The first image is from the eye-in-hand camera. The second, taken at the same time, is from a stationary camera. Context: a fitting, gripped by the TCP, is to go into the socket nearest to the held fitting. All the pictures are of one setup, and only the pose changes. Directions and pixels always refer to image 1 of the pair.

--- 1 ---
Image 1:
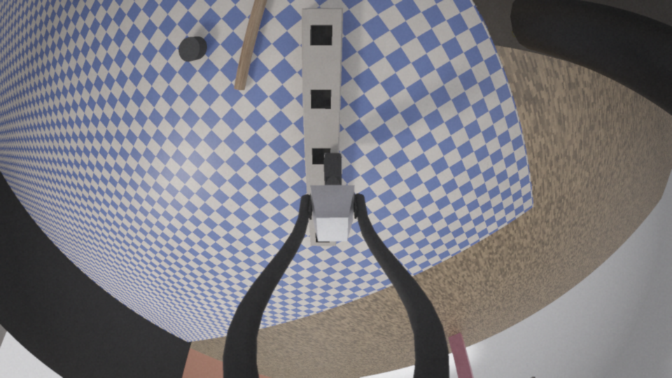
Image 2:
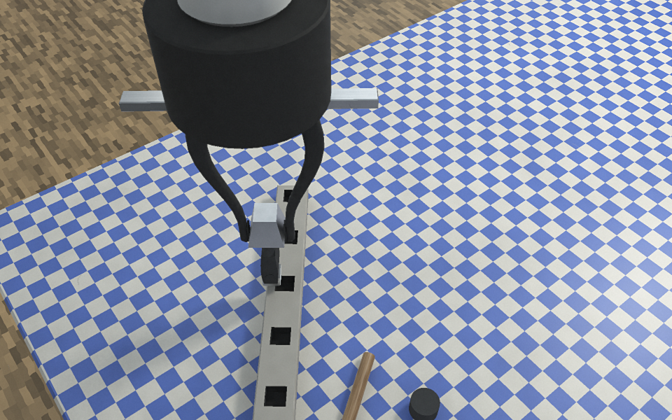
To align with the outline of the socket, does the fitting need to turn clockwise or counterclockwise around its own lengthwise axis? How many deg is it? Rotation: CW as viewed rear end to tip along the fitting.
Clockwise, 2°
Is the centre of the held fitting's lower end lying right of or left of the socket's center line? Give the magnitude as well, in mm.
Right, 8.5 mm
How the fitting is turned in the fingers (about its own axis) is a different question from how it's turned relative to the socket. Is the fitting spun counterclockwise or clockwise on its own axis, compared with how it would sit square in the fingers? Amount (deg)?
0°
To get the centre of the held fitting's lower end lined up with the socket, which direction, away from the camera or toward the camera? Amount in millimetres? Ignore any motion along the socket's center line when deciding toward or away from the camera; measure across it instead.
Toward, 0.7 mm
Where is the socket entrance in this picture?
(321, 156)
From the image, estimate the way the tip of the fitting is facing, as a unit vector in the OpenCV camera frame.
[0.00, -0.56, 0.83]

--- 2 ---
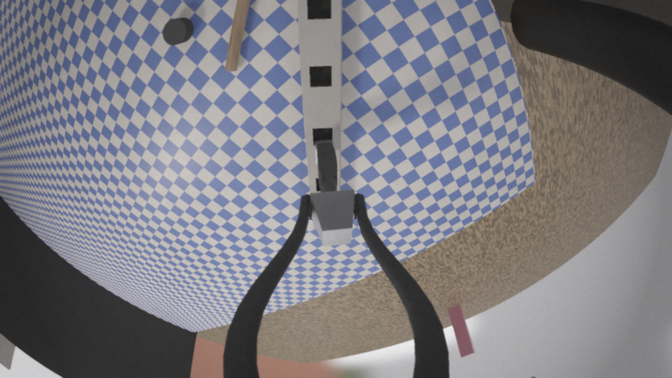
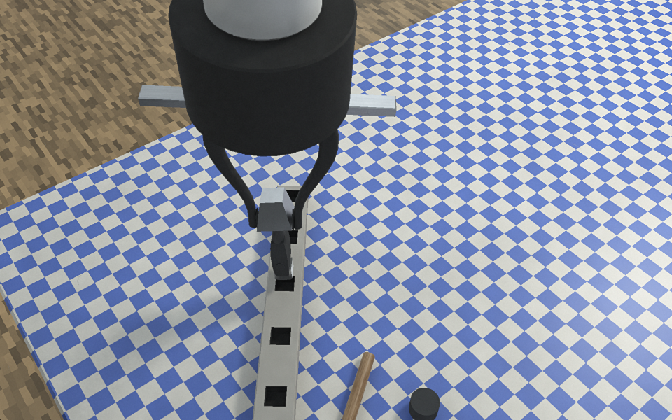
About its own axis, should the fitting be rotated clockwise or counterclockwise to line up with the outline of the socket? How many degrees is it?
0°
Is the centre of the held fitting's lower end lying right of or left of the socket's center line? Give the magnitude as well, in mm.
Right, 0.4 mm
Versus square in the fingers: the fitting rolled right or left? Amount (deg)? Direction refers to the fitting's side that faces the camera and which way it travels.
Right, 1°
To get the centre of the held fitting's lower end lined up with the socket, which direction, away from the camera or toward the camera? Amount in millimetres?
Toward, 6.1 mm
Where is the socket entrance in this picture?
(322, 136)
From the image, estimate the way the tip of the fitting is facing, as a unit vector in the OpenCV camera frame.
[-0.13, -0.74, 0.66]

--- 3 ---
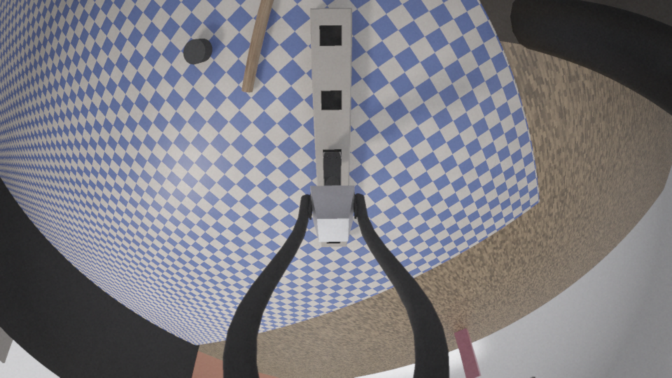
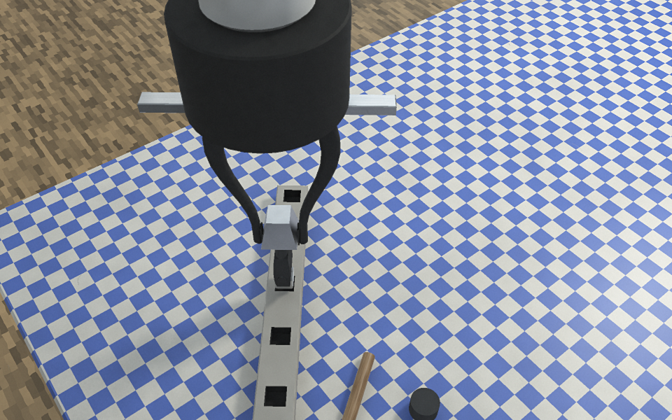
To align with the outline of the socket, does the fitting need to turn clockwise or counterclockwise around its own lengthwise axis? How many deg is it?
0°
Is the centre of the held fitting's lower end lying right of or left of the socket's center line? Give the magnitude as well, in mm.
Left, 0.1 mm
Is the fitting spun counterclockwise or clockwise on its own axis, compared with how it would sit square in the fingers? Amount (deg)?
0°
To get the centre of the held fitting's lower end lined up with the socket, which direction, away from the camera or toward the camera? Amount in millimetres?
Away, 0.2 mm
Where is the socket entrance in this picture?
(332, 157)
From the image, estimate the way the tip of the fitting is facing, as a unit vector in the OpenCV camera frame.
[-0.02, -0.58, 0.81]
